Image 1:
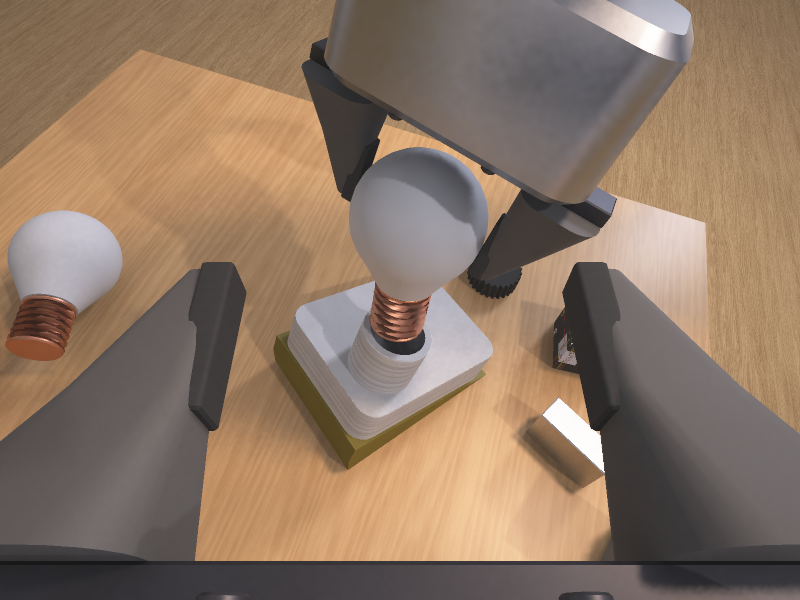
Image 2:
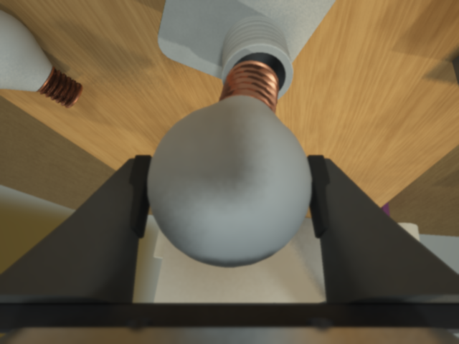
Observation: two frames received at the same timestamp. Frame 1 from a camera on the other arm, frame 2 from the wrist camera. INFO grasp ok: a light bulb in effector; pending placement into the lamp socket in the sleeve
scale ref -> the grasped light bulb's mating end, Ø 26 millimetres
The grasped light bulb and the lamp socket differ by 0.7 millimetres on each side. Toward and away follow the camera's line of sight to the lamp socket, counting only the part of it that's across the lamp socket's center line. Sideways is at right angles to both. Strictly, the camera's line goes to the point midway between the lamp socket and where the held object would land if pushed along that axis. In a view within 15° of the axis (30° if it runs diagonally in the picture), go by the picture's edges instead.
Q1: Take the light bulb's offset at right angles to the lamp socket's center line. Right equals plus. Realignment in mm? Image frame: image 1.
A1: 2.6 mm
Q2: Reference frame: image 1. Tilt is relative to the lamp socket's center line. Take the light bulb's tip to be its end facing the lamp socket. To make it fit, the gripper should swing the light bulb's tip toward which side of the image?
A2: Left
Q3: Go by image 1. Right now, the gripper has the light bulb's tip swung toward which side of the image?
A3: Right
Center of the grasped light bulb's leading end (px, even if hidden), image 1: x=396, y=323
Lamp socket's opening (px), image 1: x=398, y=331
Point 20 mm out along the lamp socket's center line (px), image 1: x=412, y=304
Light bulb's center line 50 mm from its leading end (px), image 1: x=414, y=236
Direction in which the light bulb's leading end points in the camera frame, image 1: [-0.16, 0.74, 0.65]
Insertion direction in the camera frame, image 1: [-0.33, 0.65, 0.68]
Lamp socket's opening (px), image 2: x=257, y=79
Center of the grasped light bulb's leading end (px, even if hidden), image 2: x=252, y=84
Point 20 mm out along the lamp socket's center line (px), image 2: x=260, y=106
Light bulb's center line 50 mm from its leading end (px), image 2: x=233, y=165
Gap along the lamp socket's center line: 3.9 mm
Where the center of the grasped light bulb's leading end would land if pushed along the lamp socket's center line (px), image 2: x=252, y=79
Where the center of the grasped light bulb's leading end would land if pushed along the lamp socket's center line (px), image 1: x=393, y=328
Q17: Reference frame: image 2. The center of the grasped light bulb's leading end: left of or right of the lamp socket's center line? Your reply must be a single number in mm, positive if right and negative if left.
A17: -2.5
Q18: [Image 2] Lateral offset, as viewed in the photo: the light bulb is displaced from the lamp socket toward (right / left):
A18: Left
